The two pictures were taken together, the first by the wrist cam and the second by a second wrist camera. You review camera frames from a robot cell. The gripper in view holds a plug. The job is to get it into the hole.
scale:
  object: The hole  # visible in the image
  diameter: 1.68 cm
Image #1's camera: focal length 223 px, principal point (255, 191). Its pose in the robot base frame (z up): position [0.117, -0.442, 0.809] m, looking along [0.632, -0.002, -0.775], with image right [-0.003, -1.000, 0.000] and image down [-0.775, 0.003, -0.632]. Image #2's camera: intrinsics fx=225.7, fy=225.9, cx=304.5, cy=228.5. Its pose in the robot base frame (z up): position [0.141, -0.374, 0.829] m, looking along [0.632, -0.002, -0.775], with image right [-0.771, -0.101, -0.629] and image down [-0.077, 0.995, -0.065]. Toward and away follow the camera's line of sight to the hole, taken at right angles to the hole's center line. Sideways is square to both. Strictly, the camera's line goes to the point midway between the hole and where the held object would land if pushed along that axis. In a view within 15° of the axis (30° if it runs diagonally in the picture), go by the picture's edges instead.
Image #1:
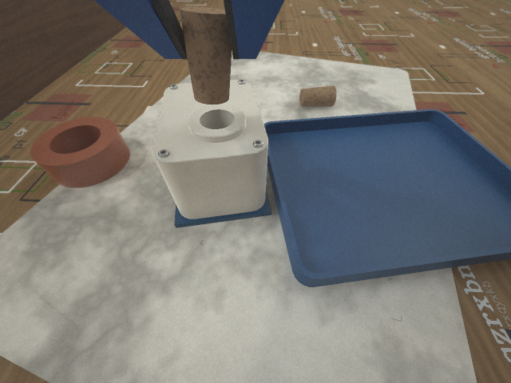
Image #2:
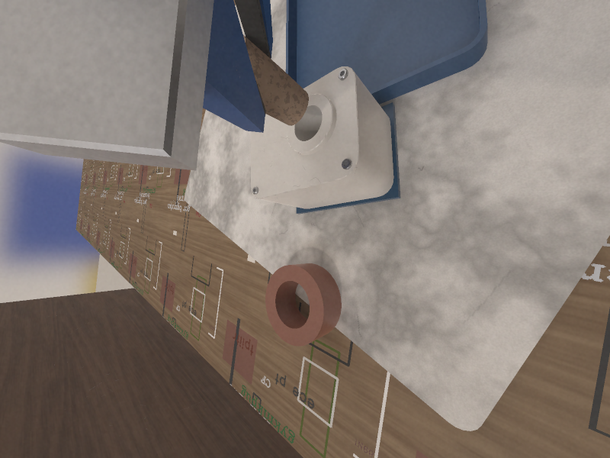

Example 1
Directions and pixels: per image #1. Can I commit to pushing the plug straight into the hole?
No. Tilt the plug's tail end 6° to the left and 6° nearer to the camera, pivoting on its tip. Move the plug 0.9 mm to the right and 4.0 mm further from the camera. Then slide it straight in.
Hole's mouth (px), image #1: (217, 118)
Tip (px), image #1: (211, 97)
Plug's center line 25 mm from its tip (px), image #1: (207, 24)
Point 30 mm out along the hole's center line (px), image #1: (206, 48)
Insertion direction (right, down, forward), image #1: [0.00, 0.63, 0.77]
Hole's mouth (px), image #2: (307, 123)
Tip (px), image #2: (296, 108)
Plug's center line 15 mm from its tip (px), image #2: (266, 87)
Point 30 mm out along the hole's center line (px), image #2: (257, 88)
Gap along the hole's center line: 12.8 mm
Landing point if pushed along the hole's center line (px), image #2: (314, 121)
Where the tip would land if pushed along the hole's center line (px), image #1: (216, 123)
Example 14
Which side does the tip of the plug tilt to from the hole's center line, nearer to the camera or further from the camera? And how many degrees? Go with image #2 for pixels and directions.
Nearer, 8°
